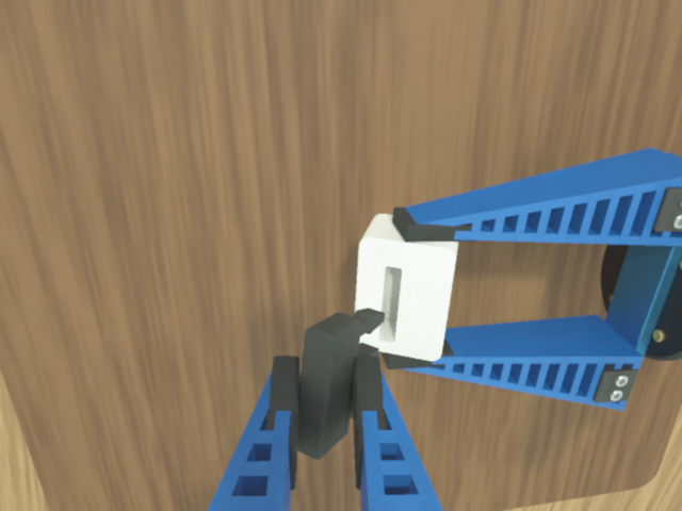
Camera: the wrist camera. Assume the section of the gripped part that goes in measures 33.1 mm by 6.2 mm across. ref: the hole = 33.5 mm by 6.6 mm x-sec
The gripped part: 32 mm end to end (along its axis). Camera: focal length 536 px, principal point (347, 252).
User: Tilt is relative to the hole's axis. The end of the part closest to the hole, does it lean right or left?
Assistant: It leans right.
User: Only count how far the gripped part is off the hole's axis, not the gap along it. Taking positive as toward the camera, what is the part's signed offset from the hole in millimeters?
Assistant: +6.9 mm
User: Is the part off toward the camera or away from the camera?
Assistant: toward the camera
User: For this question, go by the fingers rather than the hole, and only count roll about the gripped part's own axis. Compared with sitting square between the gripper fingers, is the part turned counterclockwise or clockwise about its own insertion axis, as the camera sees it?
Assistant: Clockwise
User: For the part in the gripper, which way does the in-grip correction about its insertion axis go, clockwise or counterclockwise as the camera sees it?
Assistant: counterclockwise
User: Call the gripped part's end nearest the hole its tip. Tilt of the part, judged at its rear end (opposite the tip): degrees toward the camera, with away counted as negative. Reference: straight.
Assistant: 7°
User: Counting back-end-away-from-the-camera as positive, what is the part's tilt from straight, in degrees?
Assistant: -7 degrees
